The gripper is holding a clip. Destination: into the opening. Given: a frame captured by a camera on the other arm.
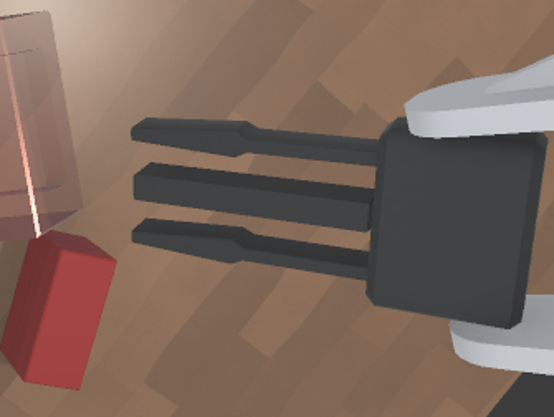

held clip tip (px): (139, 180)
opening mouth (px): (45, 119)
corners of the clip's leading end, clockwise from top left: (131, 127), (147, 116), (146, 229), (131, 243)
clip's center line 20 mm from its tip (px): (299, 201)
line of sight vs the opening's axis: 66°
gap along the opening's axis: 11 mm
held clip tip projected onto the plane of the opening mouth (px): (58, 188)
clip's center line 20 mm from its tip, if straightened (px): (301, 163)
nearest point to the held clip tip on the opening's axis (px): (127, 107)
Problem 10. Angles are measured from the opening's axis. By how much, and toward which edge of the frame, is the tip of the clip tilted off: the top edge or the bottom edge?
13° toward the top edge
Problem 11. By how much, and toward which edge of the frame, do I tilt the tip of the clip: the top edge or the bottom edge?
13° toward the bottom edge
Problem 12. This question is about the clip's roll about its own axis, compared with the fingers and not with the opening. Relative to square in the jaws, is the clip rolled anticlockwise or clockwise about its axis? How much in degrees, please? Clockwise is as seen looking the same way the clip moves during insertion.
clockwise, 1°
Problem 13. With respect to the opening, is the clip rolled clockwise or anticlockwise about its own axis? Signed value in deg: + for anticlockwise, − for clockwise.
7
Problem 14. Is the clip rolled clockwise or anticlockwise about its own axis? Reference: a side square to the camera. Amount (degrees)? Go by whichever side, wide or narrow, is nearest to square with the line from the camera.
anticlockwise, 21°
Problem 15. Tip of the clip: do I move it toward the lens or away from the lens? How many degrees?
Toward the lens, 3°
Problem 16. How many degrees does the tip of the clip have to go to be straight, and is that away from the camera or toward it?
3°, toward the camera
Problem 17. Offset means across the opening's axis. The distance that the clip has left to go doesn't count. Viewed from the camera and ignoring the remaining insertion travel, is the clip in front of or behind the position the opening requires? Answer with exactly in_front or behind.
behind
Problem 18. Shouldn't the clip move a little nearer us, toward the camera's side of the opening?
Yes
